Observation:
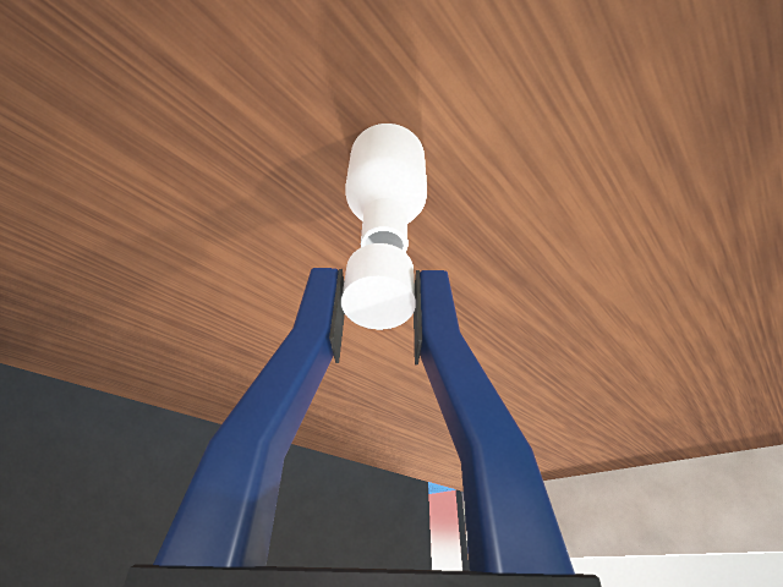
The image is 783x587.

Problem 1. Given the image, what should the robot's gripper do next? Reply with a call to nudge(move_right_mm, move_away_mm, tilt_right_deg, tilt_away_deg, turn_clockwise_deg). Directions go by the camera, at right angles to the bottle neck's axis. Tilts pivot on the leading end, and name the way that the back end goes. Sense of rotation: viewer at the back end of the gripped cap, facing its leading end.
nudge(1.0, -1.5, 0, 9, 0)
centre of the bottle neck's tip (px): [384, 245]
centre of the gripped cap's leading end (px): [380, 270]
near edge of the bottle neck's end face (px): [385, 227]
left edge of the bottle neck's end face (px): [360, 244]
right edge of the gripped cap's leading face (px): [413, 272]
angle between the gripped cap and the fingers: 11°
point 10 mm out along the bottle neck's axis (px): [383, 265]
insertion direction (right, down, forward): [0.02, -0.78, 0.63]
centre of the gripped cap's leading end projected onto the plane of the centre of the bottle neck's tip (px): [381, 248]
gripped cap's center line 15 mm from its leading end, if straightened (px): [378, 305]
